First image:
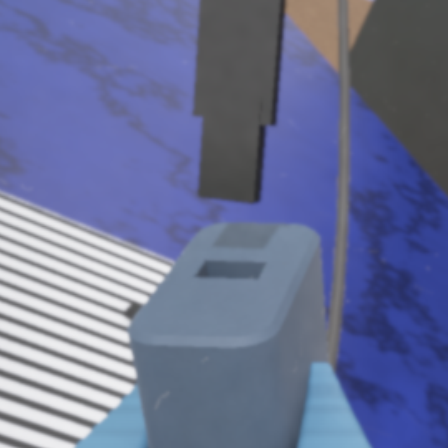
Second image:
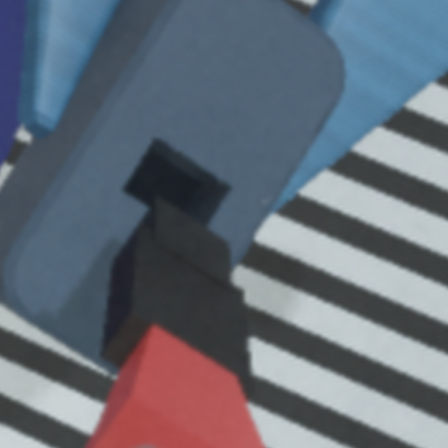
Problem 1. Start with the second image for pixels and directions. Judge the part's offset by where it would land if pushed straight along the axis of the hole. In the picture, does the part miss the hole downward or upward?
It misses downward in the picture.
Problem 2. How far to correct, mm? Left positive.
-1.9 mm
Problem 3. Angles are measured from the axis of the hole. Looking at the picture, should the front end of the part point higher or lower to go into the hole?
lower
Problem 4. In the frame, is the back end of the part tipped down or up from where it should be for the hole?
down
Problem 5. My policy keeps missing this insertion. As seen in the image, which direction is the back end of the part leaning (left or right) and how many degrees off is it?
Left, 15 degrees
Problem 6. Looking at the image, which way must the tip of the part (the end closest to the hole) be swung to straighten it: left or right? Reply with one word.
left
